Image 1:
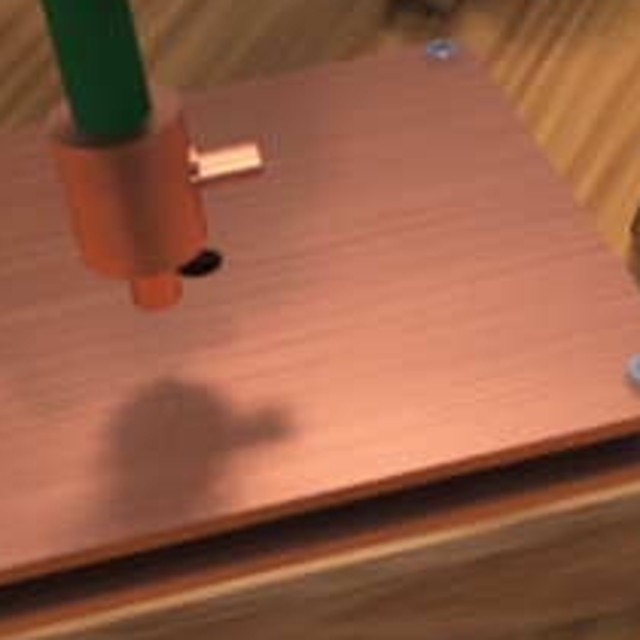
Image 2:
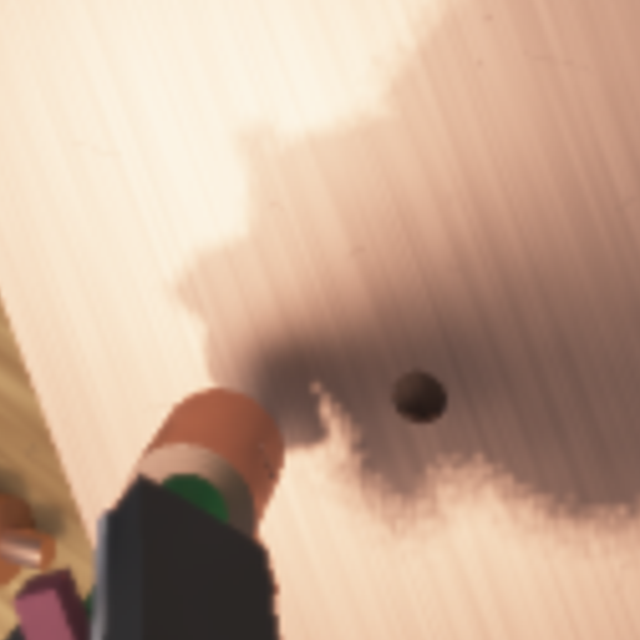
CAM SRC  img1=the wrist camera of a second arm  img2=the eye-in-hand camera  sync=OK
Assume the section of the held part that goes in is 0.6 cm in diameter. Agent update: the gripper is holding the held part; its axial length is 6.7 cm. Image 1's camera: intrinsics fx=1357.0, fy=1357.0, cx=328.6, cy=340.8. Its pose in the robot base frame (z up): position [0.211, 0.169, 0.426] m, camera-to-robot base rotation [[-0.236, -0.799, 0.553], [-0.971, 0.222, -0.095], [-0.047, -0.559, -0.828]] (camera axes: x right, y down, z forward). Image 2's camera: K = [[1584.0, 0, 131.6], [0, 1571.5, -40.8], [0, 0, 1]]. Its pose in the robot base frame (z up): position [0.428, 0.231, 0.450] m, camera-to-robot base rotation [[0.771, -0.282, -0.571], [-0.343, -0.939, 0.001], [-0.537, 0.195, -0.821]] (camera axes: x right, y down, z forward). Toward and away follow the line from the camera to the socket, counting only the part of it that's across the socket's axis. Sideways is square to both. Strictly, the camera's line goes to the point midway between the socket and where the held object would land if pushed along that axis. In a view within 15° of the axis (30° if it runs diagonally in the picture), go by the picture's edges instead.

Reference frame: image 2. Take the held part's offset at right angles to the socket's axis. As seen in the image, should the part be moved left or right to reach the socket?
Right
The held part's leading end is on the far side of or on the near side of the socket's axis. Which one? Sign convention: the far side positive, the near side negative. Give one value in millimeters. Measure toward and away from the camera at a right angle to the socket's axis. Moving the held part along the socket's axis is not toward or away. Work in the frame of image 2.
9
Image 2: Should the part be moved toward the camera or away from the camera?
toward the camera
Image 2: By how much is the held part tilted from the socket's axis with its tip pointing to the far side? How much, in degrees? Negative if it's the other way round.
0
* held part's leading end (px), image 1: (157,297)
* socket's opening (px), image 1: (197,262)
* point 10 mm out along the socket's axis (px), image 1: (184,201)
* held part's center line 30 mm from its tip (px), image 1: (102,72)
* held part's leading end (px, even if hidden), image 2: (236,423)
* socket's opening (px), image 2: (419,397)
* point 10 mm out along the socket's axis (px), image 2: (411,428)
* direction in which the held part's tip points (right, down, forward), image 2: [0.27, -0.10, 0.96]
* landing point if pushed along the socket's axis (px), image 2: (252,394)
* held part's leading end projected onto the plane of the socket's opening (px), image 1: (173,361)
